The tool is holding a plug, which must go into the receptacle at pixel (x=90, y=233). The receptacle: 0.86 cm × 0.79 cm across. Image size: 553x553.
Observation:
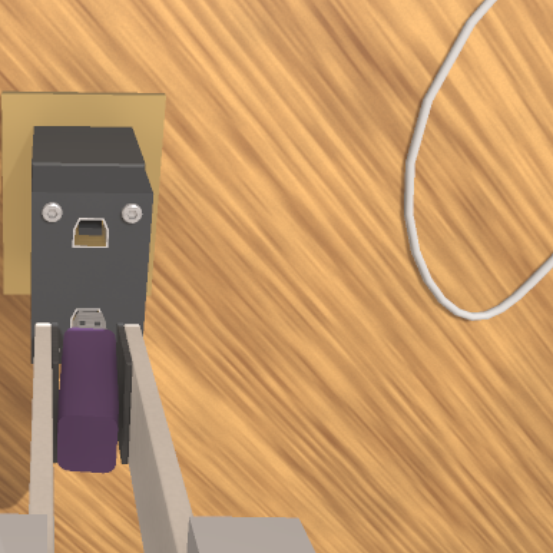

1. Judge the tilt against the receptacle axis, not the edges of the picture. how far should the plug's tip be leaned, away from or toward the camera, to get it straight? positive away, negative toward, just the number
-4°
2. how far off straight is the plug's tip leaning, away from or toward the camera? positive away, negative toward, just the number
+4°
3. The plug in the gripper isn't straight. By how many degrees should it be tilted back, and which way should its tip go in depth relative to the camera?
4°, tip toward the camera
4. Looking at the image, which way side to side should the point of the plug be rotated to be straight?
Left
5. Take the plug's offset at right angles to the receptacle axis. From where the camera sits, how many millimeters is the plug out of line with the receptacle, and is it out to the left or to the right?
2.9 mm, to the left
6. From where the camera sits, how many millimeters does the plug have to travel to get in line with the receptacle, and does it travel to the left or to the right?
2.9 mm, to the right
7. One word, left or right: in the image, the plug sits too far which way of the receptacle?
left
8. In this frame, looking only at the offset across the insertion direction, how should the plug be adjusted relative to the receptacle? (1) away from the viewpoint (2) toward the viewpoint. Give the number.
2
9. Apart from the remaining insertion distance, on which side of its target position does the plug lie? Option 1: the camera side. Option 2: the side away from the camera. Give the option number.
2
